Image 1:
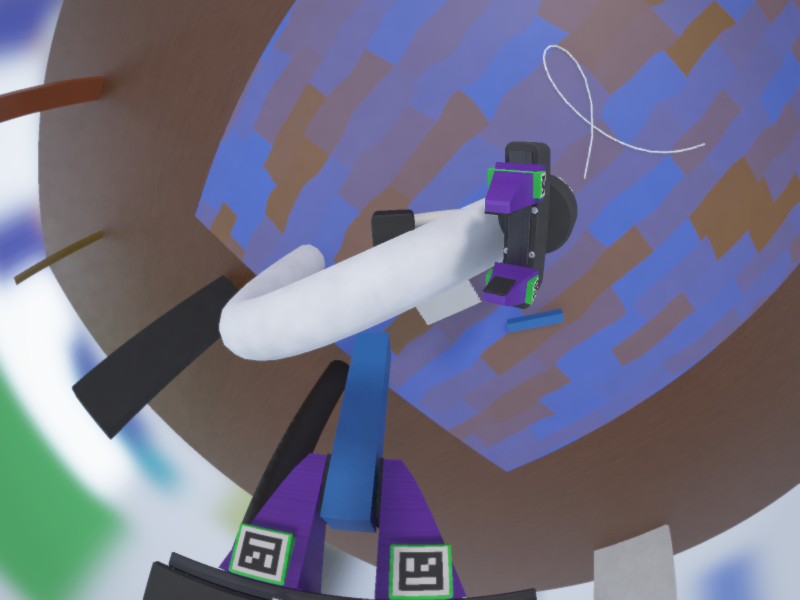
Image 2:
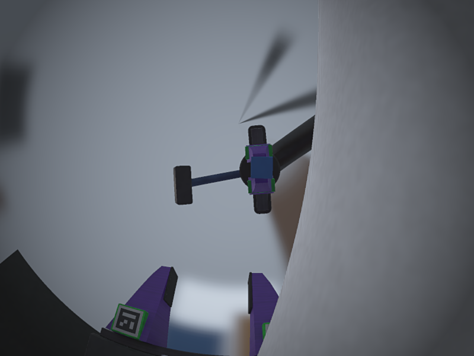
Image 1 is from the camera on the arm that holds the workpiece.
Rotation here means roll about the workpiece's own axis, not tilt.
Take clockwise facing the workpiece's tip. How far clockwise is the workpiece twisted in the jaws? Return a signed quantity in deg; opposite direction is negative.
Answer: 4.8

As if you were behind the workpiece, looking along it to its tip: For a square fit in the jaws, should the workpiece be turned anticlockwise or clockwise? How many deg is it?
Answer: clockwise, 4.8 deg

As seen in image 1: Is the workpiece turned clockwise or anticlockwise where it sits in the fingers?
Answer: anticlockwise
